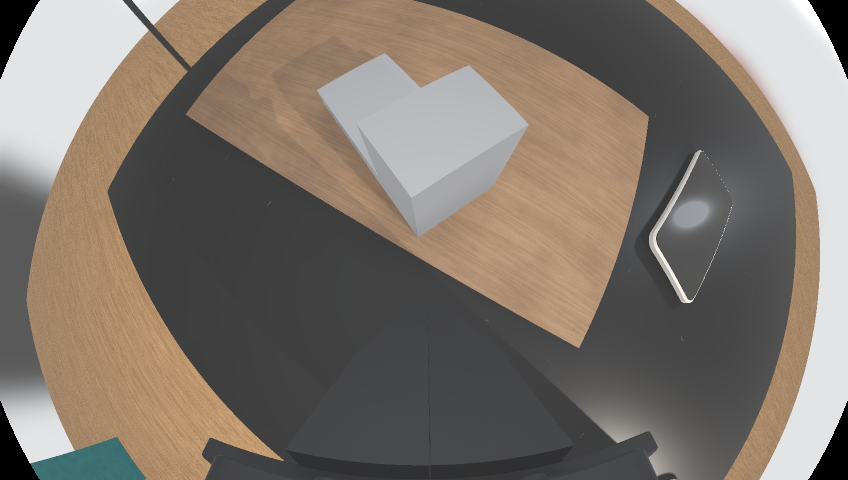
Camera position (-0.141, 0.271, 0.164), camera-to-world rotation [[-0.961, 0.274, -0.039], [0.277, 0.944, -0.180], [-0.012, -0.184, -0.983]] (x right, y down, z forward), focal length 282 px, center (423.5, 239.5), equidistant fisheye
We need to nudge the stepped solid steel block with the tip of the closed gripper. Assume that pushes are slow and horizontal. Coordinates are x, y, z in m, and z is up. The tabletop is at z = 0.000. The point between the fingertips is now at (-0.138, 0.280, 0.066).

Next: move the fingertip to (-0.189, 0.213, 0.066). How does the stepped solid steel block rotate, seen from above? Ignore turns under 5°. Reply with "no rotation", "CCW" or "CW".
CCW

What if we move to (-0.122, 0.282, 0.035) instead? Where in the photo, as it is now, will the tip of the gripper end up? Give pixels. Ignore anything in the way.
(394, 326)

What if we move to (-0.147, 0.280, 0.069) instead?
(453, 310)

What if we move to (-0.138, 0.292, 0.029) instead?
(435, 335)

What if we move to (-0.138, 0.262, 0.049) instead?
(416, 273)
